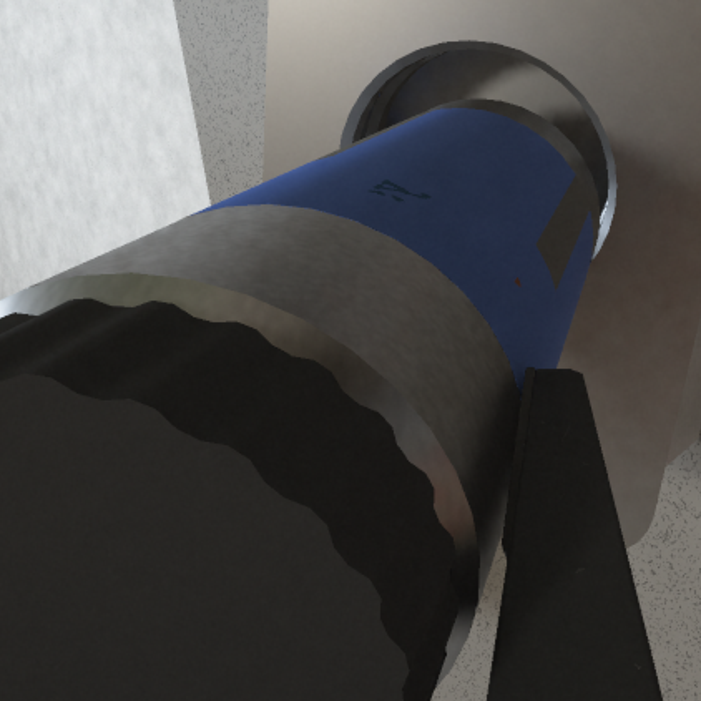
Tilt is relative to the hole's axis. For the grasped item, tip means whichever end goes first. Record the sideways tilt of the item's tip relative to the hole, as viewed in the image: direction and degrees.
Right, 2°

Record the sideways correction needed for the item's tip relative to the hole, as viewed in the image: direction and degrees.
Left, 2°

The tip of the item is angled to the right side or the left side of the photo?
It is angled to the right side.

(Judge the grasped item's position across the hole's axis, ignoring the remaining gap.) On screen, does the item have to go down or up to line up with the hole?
Up

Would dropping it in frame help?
No

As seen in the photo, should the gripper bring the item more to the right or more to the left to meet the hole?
It should bring it more to the left.
